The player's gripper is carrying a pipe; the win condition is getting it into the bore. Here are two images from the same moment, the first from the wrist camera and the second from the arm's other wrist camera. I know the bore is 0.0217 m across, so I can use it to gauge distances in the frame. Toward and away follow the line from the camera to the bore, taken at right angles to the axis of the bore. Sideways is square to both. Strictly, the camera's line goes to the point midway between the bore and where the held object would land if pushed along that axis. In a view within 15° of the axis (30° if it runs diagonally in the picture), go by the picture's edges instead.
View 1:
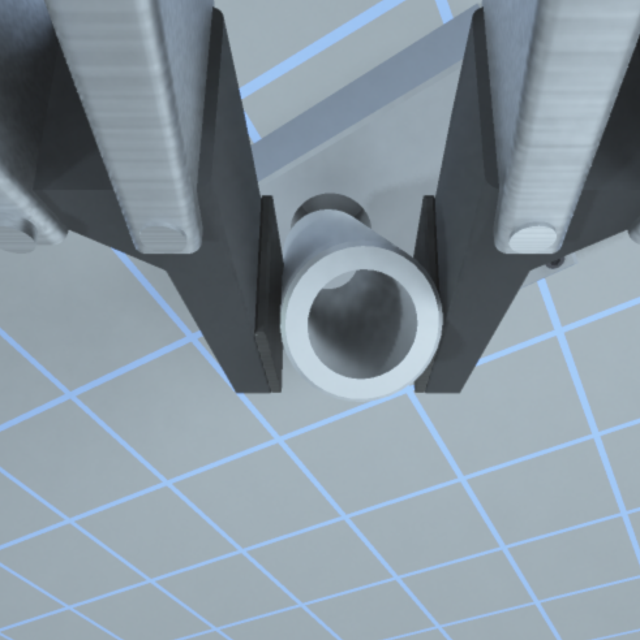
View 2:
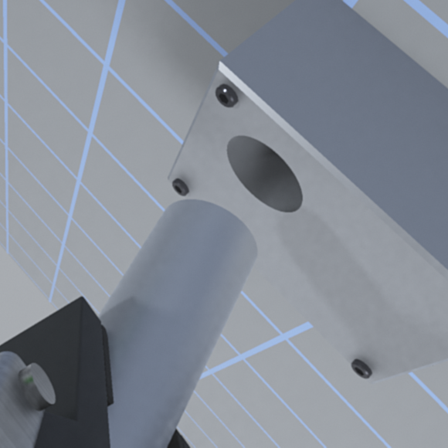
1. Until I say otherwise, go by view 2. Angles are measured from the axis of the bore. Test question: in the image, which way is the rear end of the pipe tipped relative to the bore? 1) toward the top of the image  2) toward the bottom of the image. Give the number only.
2
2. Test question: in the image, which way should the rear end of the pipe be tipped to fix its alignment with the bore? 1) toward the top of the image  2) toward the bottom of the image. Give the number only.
1
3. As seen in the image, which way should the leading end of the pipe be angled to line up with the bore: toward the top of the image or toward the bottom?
bottom
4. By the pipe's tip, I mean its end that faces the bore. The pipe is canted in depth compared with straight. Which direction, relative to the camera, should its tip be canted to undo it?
Toward the camera
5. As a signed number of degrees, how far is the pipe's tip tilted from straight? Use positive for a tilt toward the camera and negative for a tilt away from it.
-18°
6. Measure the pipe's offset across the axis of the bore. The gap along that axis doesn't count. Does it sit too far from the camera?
No.
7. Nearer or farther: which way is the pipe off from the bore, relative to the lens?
Nearer
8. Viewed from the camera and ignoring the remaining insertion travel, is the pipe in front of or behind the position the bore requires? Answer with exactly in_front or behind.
in_front
